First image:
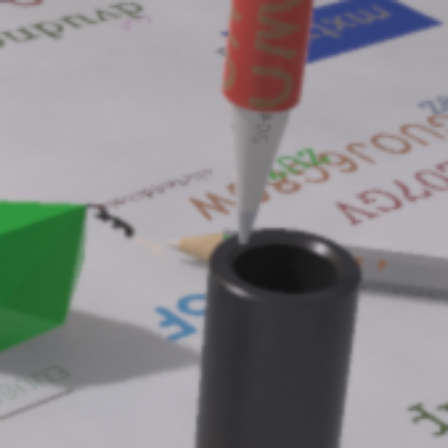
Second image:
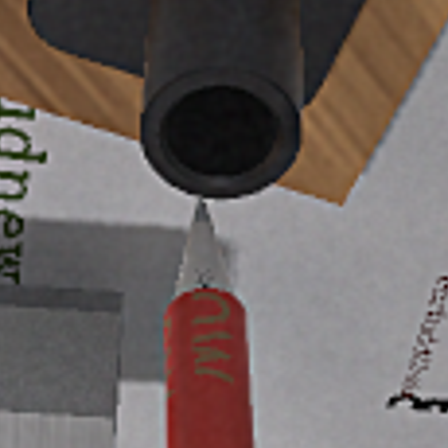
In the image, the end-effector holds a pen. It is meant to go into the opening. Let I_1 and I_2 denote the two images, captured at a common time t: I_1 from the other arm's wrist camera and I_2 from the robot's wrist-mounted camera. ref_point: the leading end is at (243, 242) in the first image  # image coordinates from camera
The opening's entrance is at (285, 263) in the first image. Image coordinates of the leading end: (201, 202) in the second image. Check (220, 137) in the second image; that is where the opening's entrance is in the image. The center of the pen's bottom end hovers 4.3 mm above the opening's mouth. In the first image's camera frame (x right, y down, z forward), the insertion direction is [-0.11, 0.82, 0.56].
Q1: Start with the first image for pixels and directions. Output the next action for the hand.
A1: Tilt the pen's back end 2° away from the viewer, pivoting on its leading end. Shift the pen 5.3 mm to the right and 3.5 mm away from the viewer. Then slide it straight in.
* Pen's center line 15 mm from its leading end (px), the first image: (256, 130)
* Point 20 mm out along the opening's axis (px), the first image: (301, 114)
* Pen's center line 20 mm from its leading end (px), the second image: (205, 320)
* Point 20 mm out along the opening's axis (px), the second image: (217, 249)
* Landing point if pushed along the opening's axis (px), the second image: (201, 179)
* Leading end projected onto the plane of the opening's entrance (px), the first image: (240, 273)
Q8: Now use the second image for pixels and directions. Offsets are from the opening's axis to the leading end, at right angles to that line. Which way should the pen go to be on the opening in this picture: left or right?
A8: right
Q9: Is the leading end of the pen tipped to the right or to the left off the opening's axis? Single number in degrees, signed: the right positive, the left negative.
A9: -3
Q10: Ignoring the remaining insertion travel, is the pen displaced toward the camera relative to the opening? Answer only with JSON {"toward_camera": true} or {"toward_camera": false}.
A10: {"toward_camera": false}
